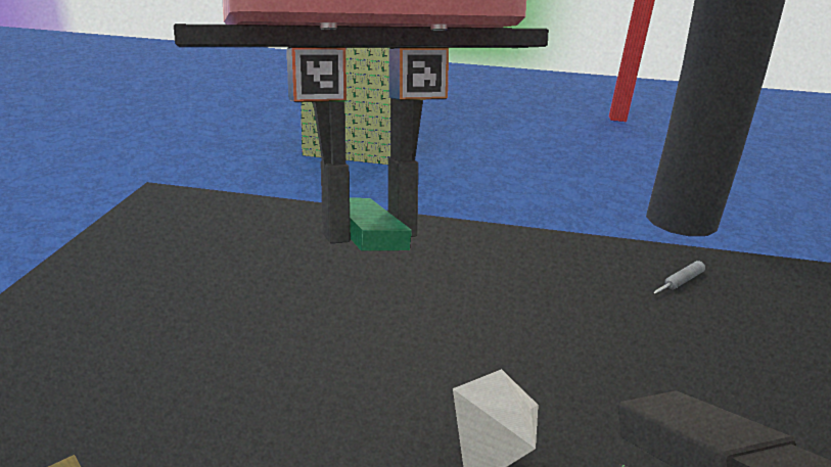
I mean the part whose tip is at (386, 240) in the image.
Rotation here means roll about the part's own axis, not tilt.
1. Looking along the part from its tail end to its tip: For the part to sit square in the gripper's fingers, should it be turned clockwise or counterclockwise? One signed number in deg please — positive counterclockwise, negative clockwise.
-4

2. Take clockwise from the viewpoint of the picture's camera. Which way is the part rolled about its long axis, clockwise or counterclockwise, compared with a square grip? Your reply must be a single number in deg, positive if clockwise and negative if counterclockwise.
4

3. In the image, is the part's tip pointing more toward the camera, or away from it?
Toward

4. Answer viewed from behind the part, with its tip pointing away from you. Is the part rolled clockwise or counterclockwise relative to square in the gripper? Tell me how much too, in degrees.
Counterclockwise, 4 degrees
